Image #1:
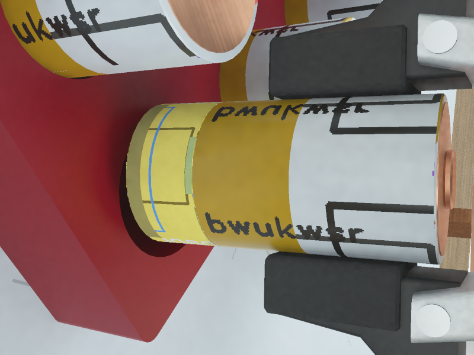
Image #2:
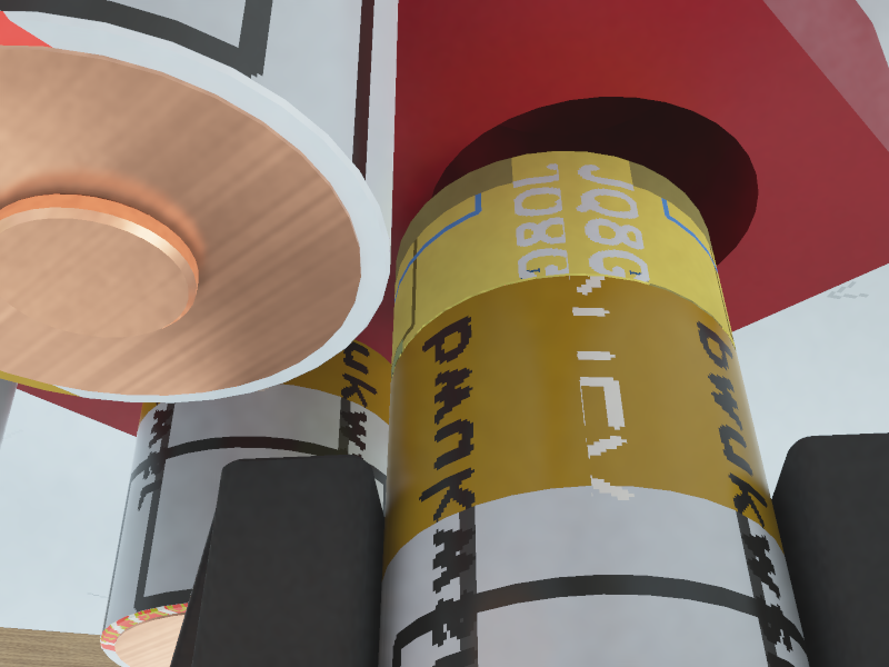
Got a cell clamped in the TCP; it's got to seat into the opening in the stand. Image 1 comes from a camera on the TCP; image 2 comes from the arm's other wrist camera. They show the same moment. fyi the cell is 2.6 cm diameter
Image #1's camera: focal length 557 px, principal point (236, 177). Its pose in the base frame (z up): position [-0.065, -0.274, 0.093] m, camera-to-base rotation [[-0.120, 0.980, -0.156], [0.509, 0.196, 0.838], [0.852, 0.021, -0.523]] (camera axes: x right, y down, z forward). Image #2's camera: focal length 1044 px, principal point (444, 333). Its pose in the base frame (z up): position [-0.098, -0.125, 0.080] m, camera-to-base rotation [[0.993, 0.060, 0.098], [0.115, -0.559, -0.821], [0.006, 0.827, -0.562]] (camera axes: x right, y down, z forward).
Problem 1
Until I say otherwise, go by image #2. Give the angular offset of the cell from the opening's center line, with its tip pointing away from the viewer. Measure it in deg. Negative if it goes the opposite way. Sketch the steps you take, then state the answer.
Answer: Tip at (551, 270)
30 mm back along its center line: (582, 602)
If it were straight, that would be at (580, 623)
The difference has a component of 17.8 px toward the viewer
At about 5.15 px/mm, that's 17.8 / 5.15 = 3.5 mm
Its back end leans asin(3.5 / 30) = 7° that way, so its tip points away from the viewer
Answer: +7
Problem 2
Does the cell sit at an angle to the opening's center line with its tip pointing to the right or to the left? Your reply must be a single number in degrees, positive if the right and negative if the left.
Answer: -1
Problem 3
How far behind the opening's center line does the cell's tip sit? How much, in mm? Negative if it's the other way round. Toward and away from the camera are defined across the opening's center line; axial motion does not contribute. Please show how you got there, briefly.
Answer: Image #2: tip at (551, 270), opening at (590, 218)
Image #1: tip at (165, 172), opening at (166, 189)
Let g be the gap along the axis, d the offset away from image #2's camera, and s the offset to the right in image #2
s ≈ -3.6 mm
In image #2 it looks 3.9 mm out along the axis: 0.77 g + 0.64 d + 0.02 s = 3.9
In image #1 it looks -0.3 mm out along the axis: 0.78 g - 0.62 d + 0.08 s = -0.3
Solving: g = 2.5 mm, d = 3.2 mm
Answer: +3.2
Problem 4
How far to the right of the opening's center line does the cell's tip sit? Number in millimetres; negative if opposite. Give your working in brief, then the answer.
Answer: Tip at (551, 270), opening at (590, 218)
Gap along the axis ≈ 2.5 mm
Pushed straight in, it lands at (549, 247)
Its miss has a component of 43.5 px to the left
Scale that way ≈ 12.1 px/mm
Offset = 43.5 / 12.1 = 3.6 mm
Answer: -3.6
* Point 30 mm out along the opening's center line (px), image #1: (305, 195)
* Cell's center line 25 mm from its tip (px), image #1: (289, 175)
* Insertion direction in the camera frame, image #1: [-0.85, -0.02, 0.52]
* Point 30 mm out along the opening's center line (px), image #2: (629, 567)
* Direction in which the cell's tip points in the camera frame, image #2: [0.00, -0.76, 0.65]
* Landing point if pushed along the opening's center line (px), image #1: (155, 172)
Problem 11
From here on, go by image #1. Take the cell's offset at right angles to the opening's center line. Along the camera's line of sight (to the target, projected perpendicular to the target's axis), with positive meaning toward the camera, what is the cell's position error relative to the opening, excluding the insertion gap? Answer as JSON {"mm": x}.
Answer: {"mm": 3.5}
